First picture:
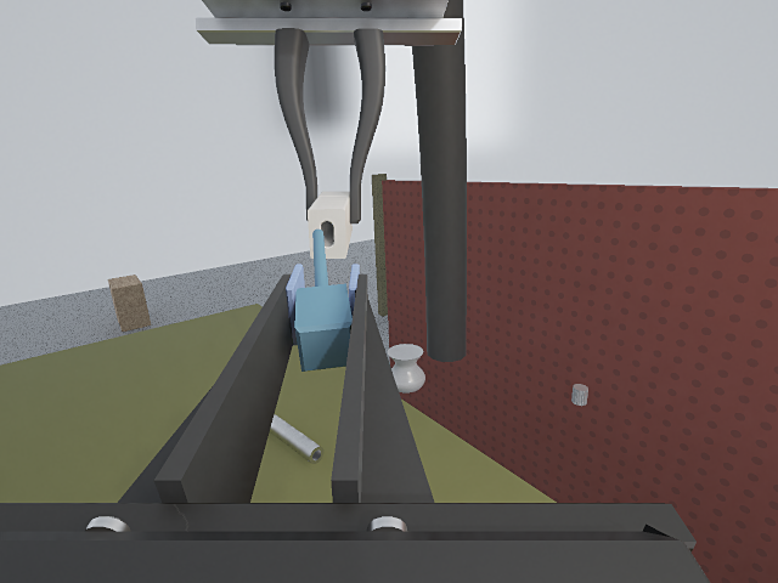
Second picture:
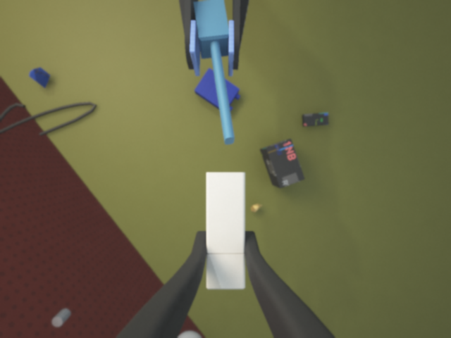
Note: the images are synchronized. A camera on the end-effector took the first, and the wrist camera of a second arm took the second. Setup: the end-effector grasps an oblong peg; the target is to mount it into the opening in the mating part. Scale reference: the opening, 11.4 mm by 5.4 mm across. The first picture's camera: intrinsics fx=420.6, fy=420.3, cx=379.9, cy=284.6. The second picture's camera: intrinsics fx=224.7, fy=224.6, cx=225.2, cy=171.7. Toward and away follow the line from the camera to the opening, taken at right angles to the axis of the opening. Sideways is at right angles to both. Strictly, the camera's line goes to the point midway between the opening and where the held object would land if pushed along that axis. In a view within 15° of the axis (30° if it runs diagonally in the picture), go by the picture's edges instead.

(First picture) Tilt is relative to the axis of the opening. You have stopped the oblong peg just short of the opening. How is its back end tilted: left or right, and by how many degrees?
Right, 11°
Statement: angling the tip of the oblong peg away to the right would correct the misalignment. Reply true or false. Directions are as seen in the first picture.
true
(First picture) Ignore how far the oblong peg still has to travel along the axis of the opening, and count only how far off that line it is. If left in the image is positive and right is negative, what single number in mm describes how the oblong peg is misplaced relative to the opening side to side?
+2.1 mm
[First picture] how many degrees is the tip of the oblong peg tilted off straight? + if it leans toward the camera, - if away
+4°
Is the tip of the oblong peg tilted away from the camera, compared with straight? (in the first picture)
No
